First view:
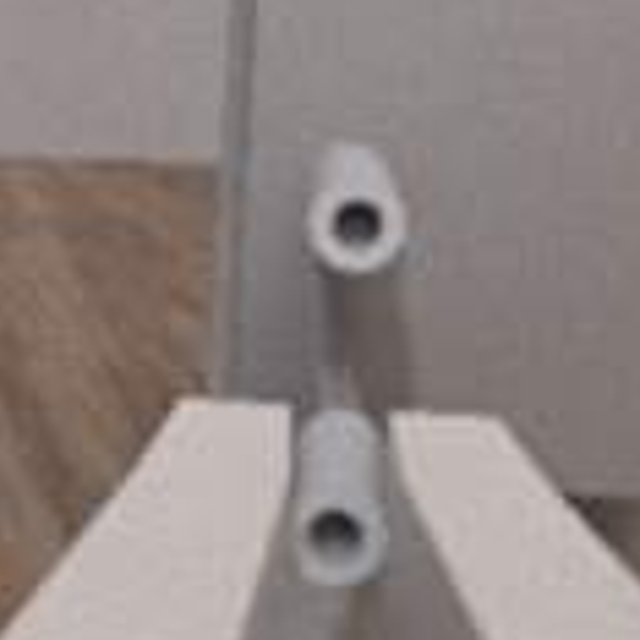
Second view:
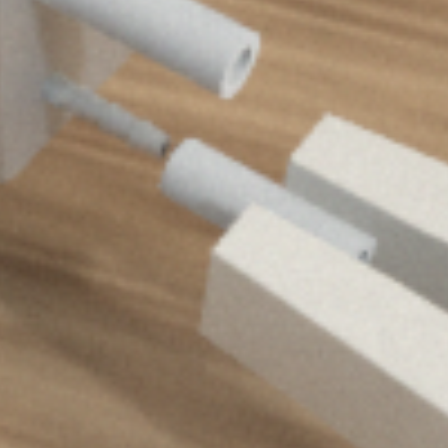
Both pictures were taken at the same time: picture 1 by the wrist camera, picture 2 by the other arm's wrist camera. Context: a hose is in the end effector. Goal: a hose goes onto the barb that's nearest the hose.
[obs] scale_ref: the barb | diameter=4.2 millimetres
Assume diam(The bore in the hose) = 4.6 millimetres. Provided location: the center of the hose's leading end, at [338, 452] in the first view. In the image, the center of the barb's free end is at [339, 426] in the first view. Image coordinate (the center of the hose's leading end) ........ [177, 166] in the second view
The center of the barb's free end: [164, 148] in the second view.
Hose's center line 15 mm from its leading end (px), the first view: [336, 493]
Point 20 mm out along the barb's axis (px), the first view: [343, 484]
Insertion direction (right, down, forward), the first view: [0.01, -0.22, 0.98]
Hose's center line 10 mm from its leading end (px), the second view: [238, 200]
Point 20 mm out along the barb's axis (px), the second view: [291, 218]
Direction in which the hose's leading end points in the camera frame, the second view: [-0.78, -0.54, 0.32]
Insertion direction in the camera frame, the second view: [-0.80, -0.53, 0.29]
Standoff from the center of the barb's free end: 0.0022 m
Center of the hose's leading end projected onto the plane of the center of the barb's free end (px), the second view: [163, 158]
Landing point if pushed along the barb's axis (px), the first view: [338, 447]
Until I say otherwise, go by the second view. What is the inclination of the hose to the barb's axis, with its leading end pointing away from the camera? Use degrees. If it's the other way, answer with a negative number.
2
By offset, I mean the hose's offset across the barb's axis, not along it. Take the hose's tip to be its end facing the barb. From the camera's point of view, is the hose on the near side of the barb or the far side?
The far side.
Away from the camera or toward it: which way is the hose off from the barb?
away
